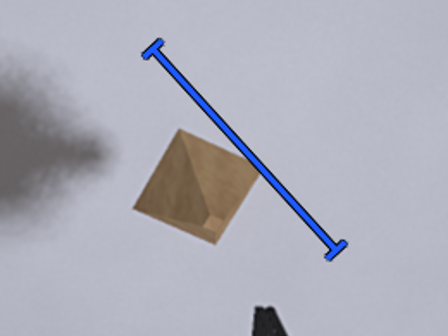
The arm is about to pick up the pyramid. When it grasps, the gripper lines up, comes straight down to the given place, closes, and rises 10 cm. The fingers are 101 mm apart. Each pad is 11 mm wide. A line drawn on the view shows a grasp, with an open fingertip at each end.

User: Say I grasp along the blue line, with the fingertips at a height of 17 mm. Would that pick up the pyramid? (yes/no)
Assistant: no
